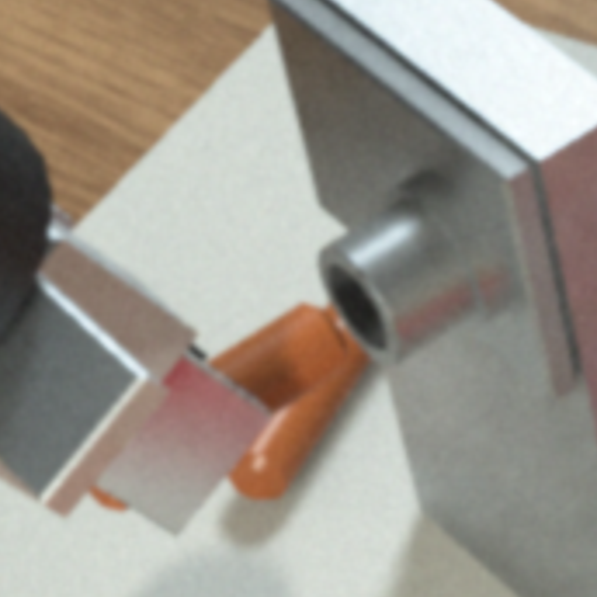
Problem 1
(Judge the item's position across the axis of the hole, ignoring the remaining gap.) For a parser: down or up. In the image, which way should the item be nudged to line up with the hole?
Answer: up
